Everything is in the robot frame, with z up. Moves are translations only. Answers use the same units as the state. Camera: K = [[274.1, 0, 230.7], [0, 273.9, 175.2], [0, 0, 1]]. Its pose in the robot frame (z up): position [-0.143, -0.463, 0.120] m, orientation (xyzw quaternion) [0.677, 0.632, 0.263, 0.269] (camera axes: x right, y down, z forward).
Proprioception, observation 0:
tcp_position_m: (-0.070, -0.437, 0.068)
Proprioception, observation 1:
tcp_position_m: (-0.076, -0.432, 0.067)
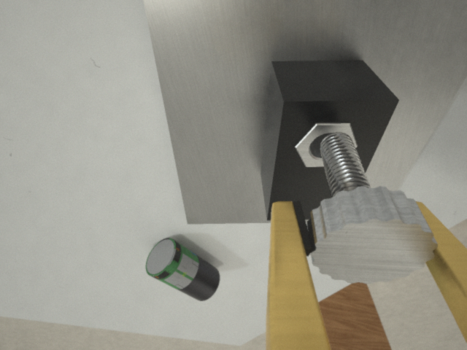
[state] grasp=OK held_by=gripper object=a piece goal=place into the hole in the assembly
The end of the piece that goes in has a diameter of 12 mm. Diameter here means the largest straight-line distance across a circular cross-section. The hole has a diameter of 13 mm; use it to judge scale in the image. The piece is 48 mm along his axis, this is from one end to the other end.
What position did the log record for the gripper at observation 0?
(-0.070, -0.437, 0.068)
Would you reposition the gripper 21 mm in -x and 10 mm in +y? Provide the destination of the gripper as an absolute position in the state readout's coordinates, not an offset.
(-0.097, -0.422, 0.067)
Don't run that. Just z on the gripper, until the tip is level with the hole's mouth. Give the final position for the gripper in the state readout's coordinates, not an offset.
(-0.076, -0.432, 0.061)
